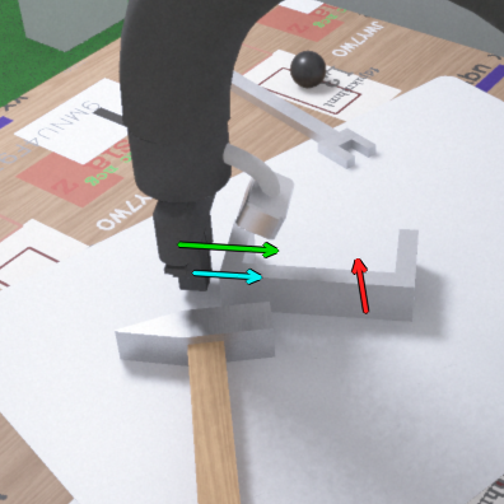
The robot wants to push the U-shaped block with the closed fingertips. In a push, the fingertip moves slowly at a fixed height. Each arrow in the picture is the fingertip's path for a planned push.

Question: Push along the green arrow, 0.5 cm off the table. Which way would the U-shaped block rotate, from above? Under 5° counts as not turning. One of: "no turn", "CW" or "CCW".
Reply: CW
